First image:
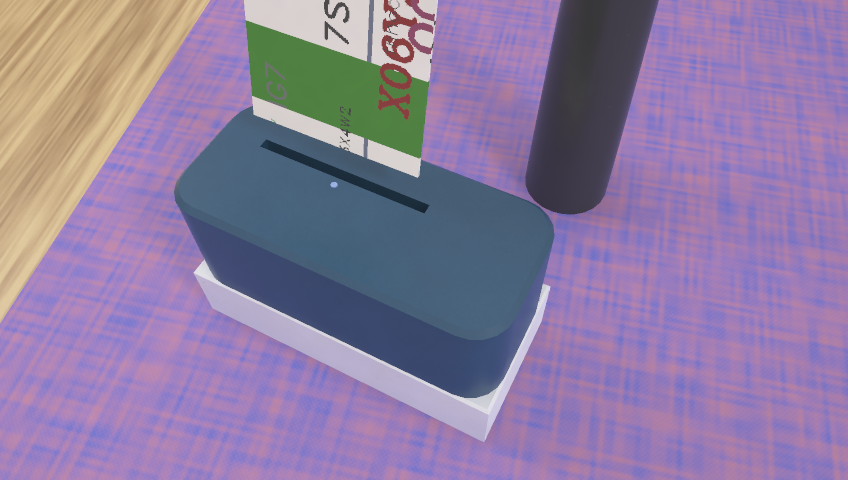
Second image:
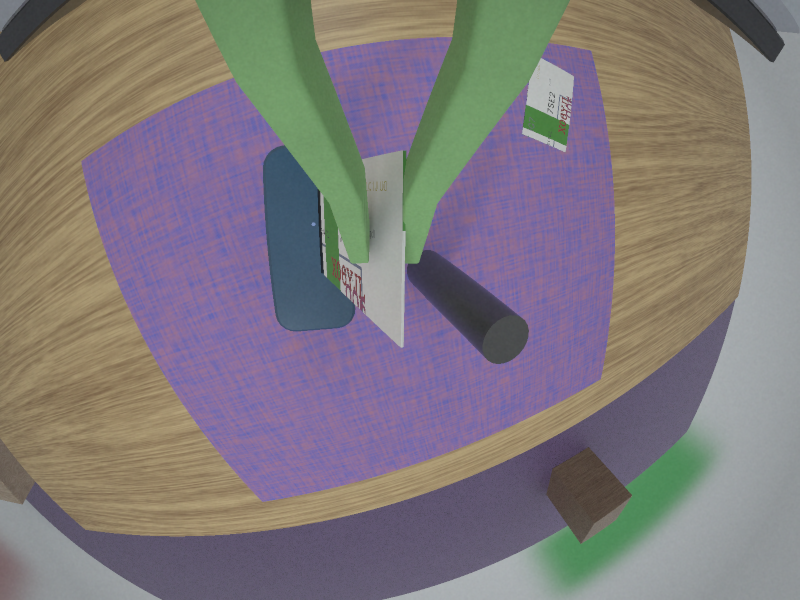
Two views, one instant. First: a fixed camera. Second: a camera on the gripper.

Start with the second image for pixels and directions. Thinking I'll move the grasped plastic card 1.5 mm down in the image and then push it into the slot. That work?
No. Swing the grasped plastic card's back end 14° left, pivoting on its tip. Then make that move, and guide it straight in.
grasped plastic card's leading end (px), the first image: [333, 144]
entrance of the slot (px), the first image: [342, 174]
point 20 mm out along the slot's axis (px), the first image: [333, 127]
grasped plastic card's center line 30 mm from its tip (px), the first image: [333, 46]
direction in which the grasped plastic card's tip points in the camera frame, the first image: [-0.09, 0.73, 0.67]
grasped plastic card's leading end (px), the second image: [322, 223]
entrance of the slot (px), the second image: [321, 223]
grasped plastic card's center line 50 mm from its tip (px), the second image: [355, 236]
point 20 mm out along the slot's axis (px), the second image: [321, 228]
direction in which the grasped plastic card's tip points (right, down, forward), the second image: [-0.46, -0.32, 0.83]
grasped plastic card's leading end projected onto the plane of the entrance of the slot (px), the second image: [322, 220]
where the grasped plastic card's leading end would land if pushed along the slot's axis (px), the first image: [338, 172]

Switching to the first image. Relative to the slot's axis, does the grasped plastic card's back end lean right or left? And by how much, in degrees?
right, 8°

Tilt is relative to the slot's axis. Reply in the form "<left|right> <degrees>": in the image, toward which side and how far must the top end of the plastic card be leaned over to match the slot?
left 8
